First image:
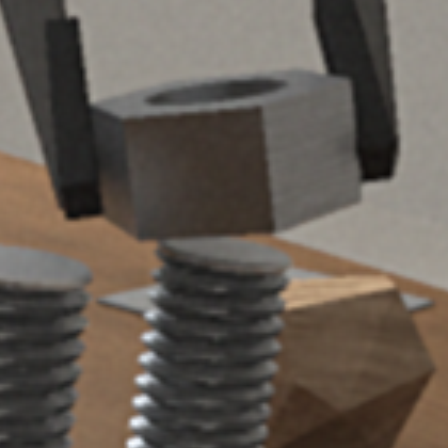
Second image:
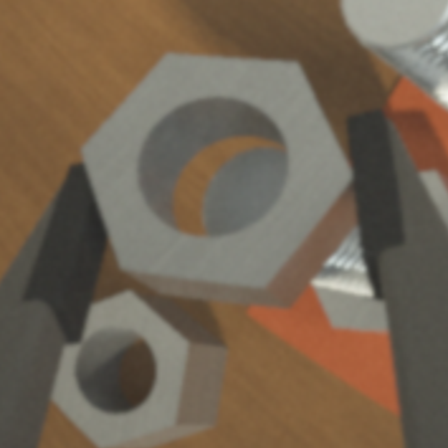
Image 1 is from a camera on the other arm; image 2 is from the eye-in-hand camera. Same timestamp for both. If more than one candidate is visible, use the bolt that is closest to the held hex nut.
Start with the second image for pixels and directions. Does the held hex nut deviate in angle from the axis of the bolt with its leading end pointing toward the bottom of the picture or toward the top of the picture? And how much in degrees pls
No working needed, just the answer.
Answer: Down, 10°

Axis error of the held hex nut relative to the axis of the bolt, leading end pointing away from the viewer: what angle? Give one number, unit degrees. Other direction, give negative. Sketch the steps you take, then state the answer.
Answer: Leading end at (241, 199)
20 mm back along its center line: (212, 166)
If it were straight, that would be at (182, 175)
The difference has a component of 21.3 px toward the viewer
At about 5.44 px/mm, that's 21.3 / 5.44 = 3.9 mm
Its rear end leans asin(3.9 / 20) = 11° that way, so its leading end points away from the viewer
Answer: 11
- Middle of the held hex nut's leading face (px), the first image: (229, 211)
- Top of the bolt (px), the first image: (224, 247)
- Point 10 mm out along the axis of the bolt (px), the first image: (233, 189)
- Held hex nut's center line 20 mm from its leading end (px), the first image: (216, 94)
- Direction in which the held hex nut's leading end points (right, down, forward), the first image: [0.14, 0.97, 0.19]
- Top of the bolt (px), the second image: (257, 205)
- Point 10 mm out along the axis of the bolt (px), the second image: (230, 195)
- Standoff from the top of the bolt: 6.3 mm
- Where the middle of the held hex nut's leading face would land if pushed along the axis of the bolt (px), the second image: (257, 205)
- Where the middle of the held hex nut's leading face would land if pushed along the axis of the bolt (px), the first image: (224, 247)
